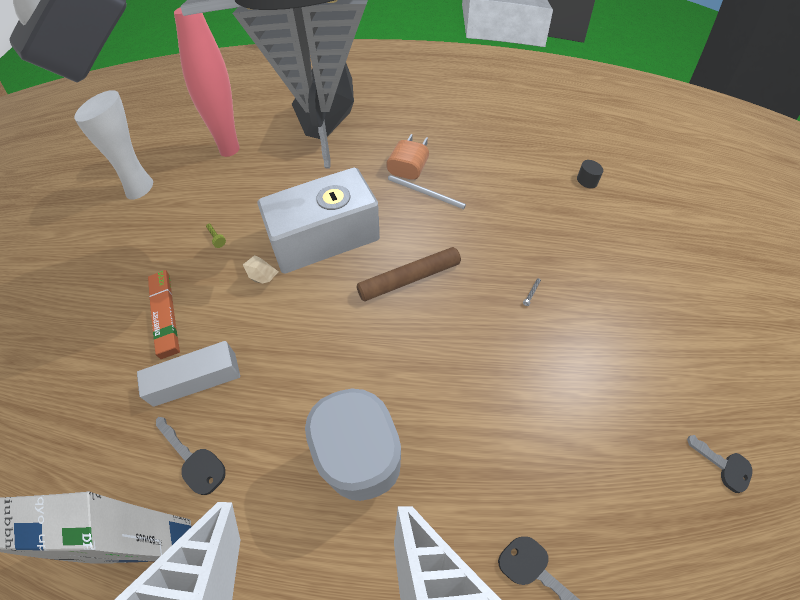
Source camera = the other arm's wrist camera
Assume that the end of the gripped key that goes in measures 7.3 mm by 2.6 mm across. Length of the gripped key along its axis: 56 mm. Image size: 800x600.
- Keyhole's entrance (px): x=333, y=196
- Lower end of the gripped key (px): x=327, y=167
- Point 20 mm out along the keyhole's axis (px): x=329, y=172
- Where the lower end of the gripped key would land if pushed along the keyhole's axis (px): x=332, y=193
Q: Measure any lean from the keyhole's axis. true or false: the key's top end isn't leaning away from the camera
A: false
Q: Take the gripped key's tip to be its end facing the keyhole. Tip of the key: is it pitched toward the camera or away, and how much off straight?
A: Toward, 2°
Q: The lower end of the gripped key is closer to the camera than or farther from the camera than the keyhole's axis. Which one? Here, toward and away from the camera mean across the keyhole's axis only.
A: Farther
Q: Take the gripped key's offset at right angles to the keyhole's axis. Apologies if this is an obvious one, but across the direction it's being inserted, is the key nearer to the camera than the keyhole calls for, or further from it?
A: further
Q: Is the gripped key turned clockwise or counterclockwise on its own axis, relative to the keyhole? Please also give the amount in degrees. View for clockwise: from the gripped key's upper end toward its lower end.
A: Unclear from this view: probably between 36 deg clockwise and 7 deg clockwise. I'd look again from closer, or from another side.
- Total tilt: 2 deg
